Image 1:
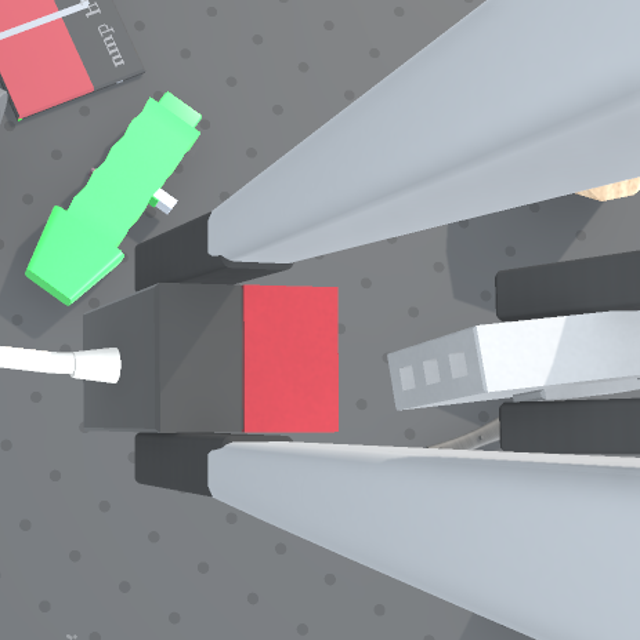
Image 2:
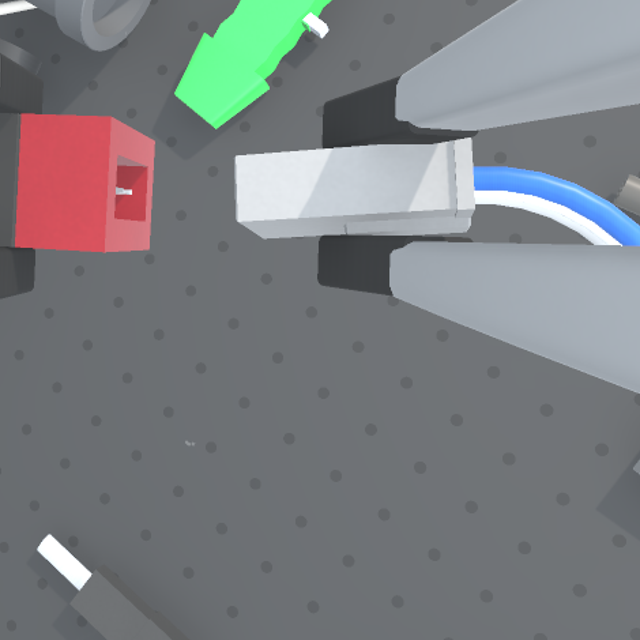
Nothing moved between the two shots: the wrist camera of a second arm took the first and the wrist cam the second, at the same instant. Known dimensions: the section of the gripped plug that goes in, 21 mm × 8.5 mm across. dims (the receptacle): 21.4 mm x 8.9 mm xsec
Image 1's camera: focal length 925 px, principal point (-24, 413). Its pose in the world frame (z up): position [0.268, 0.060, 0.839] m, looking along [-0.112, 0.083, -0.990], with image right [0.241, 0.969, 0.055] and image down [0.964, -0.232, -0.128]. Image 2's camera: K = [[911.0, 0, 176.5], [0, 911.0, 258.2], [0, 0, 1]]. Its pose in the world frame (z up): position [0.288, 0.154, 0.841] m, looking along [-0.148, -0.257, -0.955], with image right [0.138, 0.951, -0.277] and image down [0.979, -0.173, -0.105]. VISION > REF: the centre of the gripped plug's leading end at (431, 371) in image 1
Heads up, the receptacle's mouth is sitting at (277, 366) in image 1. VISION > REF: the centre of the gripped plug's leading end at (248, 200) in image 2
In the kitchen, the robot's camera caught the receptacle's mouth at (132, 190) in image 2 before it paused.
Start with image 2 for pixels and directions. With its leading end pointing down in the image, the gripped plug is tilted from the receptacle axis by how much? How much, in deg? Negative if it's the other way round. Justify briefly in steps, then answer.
Leading end at (248, 200)
20 mm back along its center line: (397, 190)
If it were straight, that would be at (396, 207)
The difference has a component of 16.7 px up in the image
At about 7.49 px/mm, that's 16.7 / 7.49 = 2.2 mm
Its back end leans asin(2.2 / 20) = 6° that way, so its leading end points down in the image
Final answer: +6
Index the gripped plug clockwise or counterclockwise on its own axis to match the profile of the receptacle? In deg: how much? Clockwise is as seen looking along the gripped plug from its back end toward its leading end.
counterclockwise, 6°
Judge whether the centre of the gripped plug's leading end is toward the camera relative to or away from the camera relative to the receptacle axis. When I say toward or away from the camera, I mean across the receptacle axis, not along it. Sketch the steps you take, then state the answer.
Image 2: leading end at (248, 200), receptacle at (132, 190)
Image 1: leading end at (431, 371), receptacle at (277, 366)
Let g be the gap along the axis, d the offset away from image 2's camera, and s the offset downward in image 2
s ≈ 0.7 mm
In image 2 it looks 16.1 mm out along the axis: 0.98 g + 0.22 d = 16.1
In image 1 it looks 20.0 mm out along the axis: 0.88 g - 0.47 d + 0.01 s = 20.0
Solving: g = 18.3 mm, d = -8.3 mm
Final answer: toward
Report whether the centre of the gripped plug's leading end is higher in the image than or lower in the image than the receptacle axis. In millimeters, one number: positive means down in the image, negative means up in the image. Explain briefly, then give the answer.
Leading end at (248, 200), receptacle at (132, 190)
Gap along the axis ≈ 18.3 mm
Pushed straight in, it lands at (119, 194)
Its miss has a component of 4.5 px down in the image
Scale that way ≈ 6.86 px/mm
Offset = 4.5 / 6.86 = 0.7 mm
Final answer: +0.7
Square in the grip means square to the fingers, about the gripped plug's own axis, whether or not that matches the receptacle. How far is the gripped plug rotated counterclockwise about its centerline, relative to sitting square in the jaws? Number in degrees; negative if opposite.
-5
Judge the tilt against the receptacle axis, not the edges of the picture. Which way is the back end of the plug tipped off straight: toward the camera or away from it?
The back end is tipped toward the camera.
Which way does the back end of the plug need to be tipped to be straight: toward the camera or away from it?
The back end needs to be tipped away from the camera.
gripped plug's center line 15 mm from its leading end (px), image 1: (533, 360)
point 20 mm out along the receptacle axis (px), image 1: (404, 368)
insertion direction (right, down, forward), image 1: [-0.98, 0.00, -0.18]
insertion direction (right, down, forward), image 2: [-0.98, -0.06, 0.17]
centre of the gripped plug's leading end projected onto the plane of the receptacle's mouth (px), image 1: (307, 370)
